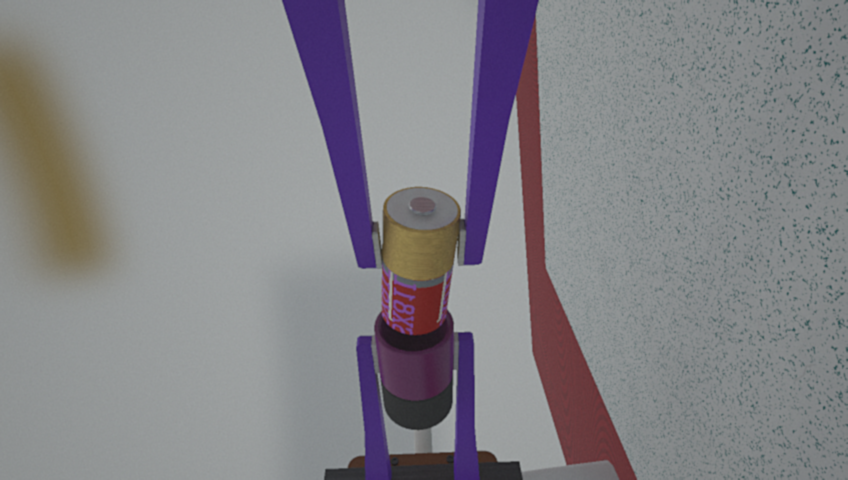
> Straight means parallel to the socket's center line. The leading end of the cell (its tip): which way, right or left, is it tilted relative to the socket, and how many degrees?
Left, 5°

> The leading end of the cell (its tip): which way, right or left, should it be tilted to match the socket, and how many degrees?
Right, 5°

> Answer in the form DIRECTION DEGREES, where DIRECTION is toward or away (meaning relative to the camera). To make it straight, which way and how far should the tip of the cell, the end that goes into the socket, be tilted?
toward 4

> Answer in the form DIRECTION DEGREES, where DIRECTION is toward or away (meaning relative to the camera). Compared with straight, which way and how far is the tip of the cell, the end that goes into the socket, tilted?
away 4
